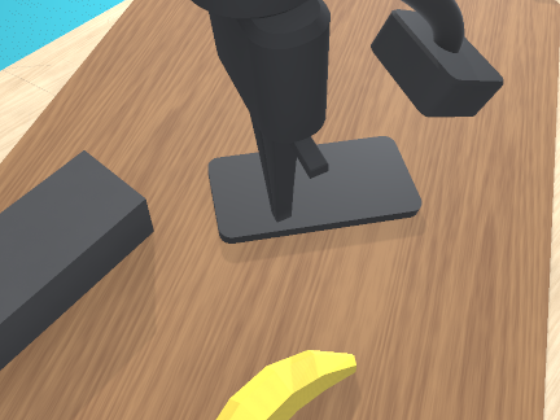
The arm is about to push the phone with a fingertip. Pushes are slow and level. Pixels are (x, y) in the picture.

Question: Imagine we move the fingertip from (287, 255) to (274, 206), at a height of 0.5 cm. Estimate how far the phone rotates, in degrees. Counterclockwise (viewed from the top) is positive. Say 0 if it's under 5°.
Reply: -16
